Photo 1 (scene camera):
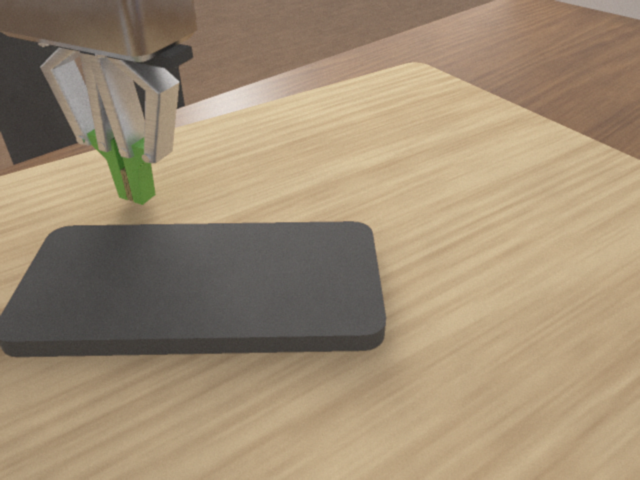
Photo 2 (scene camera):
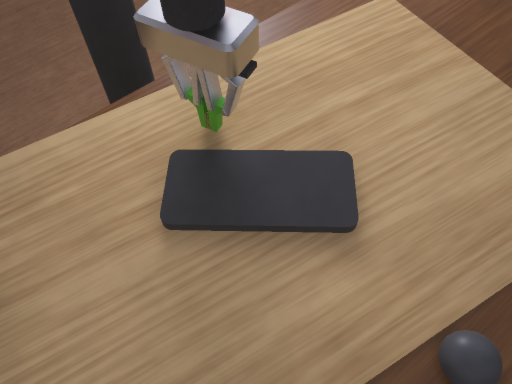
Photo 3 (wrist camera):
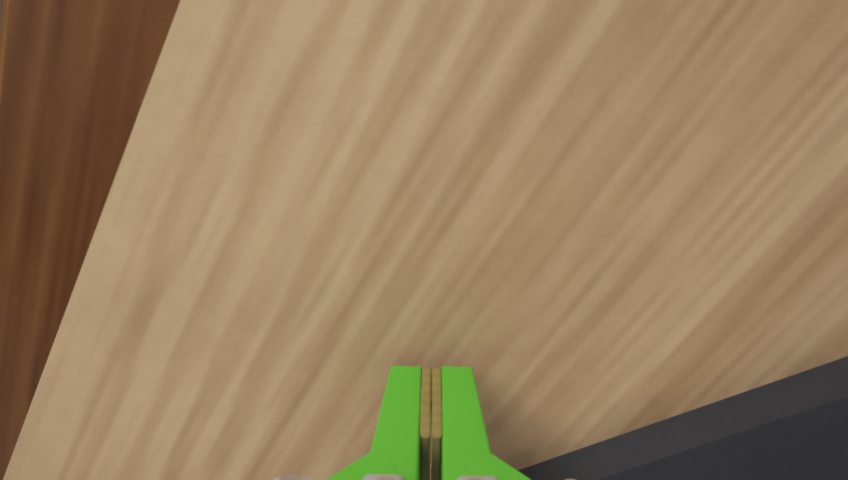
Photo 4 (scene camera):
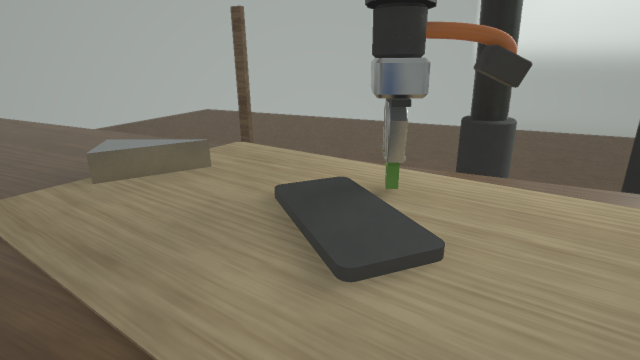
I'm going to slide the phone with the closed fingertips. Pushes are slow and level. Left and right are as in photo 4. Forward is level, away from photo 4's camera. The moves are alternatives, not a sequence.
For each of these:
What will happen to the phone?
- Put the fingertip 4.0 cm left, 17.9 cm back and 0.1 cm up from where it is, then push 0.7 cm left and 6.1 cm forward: It slides along with almost no turn.
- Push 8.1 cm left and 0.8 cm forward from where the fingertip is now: It slides, and turns counterclockwise by about 25° (seen from above).
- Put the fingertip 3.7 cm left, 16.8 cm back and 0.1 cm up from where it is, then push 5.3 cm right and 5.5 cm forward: It slides, and turns counterclockwise by about 20° (seen from above).
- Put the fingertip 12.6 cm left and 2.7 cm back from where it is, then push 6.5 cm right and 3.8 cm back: It slides, and turns clockwise by about 20° (seen from above).
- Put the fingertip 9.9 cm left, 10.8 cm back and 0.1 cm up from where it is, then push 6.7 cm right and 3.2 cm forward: It slides, and turns counterclockwise by about 25° (seen from above).
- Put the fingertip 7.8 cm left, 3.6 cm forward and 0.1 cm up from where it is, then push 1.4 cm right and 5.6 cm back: It slides along with almost no turn.
